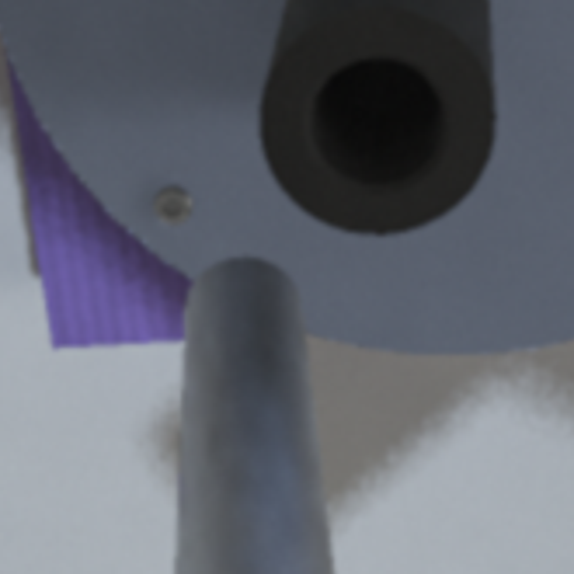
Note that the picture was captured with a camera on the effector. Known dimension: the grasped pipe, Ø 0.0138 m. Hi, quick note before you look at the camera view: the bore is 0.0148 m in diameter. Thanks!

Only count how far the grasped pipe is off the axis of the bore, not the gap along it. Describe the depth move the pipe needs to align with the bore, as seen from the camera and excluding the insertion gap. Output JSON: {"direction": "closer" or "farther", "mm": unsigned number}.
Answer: {"direction": "closer", "mm": 24.3}
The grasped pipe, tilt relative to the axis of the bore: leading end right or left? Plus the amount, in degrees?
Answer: left, 5 degrees
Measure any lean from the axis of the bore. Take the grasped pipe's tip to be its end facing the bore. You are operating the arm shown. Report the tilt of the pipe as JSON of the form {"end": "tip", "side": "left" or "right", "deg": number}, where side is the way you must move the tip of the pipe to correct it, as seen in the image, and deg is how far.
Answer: {"end": "tip", "side": "right", "deg": 5}
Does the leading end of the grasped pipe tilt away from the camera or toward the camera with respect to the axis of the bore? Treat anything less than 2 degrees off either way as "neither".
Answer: away
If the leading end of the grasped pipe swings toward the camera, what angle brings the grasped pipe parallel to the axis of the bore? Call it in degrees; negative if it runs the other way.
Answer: +6
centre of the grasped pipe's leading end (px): (243, 313)
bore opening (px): (376, 124)
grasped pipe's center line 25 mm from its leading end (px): (246, 388)
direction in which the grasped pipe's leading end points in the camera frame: [0.01, -0.41, 0.91]
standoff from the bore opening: 2.1 mm
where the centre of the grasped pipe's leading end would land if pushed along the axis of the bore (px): (245, 306)
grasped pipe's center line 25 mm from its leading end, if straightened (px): (223, 407)
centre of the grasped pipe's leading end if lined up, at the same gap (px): (376, 130)
